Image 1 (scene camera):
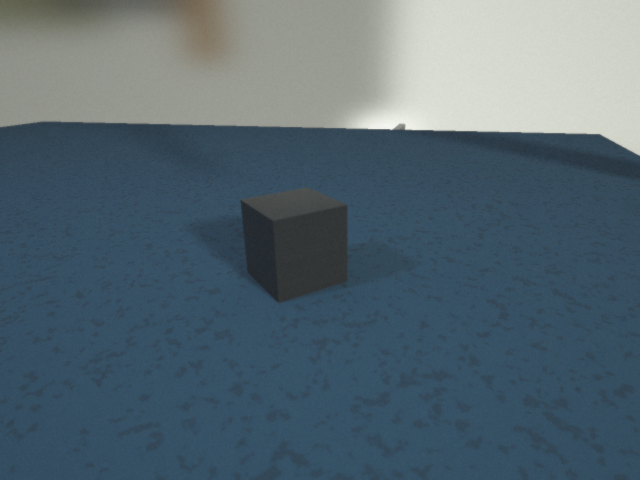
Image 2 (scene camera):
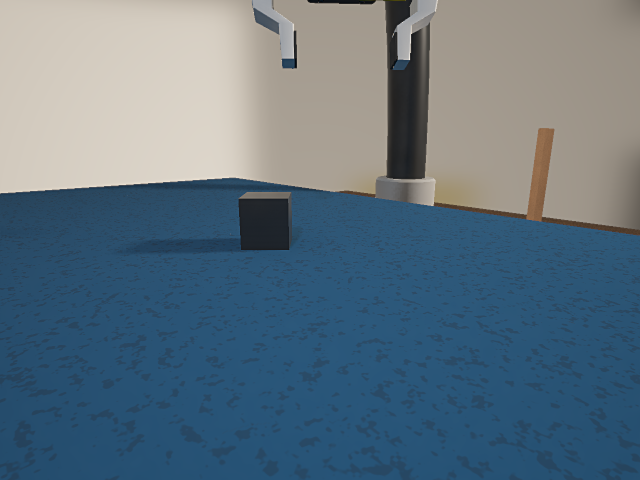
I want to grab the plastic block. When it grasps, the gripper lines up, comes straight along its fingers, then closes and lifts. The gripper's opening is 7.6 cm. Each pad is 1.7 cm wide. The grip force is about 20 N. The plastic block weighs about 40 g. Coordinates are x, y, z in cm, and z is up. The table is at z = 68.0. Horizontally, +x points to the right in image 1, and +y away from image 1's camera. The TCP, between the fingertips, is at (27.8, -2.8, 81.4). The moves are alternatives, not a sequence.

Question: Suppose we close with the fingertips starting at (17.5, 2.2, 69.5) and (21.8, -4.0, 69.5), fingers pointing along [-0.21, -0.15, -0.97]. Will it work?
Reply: Yes

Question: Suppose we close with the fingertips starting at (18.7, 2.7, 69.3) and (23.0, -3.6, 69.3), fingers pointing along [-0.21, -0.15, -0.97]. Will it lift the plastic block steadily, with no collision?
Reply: Yes

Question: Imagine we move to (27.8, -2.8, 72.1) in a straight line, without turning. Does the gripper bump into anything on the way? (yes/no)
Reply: no
